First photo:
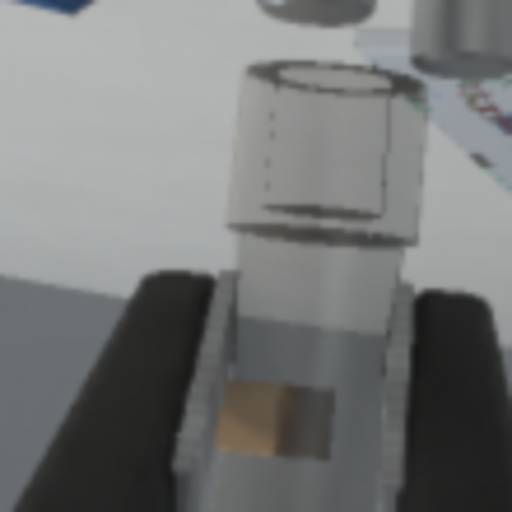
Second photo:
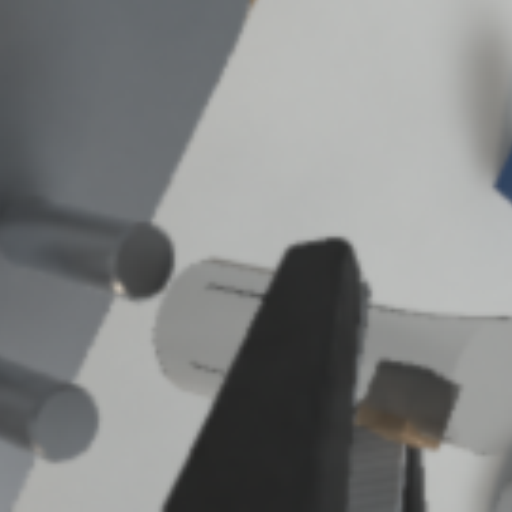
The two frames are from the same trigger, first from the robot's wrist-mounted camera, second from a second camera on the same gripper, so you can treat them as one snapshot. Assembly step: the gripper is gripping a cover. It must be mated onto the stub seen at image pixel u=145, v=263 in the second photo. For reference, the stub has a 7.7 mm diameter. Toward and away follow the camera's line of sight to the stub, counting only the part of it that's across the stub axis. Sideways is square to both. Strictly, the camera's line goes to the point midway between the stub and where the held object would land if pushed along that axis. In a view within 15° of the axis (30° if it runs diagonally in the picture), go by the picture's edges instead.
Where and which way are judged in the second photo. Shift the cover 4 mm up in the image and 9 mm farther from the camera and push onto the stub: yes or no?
No. That move goes the wrong way. Tilt the cover's back end 2° closer to the camera, pivoting on its leading end. Shift the cover 4 mm up in the image and 9 mm closer to the camera. Then guide it straight on.
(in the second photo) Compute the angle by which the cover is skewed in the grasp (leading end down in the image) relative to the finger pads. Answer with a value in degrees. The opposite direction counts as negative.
-1
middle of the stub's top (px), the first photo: (463, 70)
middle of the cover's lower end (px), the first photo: (335, 79)
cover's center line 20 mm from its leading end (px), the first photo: (311, 347)
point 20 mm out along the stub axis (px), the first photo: (448, 345)
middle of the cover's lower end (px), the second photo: (207, 326)
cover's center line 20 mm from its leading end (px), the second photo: (370, 362)
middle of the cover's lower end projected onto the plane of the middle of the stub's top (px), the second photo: (204, 325)
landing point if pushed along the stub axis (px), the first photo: (335, 73)
